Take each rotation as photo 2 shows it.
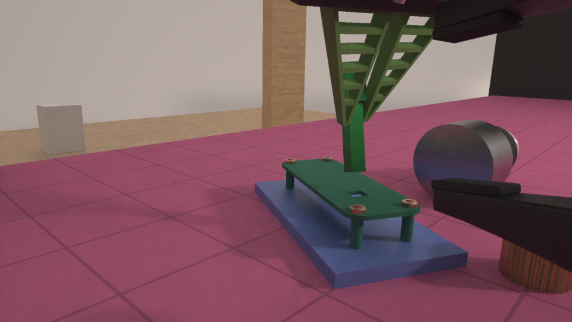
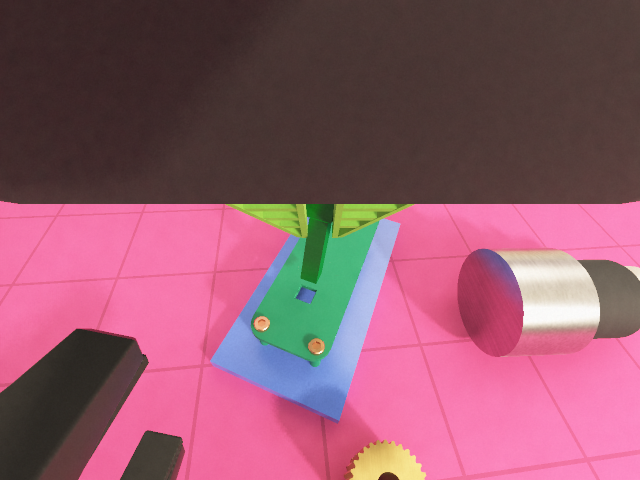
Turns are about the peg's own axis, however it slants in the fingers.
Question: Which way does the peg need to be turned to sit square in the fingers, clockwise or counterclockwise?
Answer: Counterclockwise
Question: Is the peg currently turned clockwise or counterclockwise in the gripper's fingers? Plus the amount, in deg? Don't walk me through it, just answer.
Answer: Clockwise, 19°
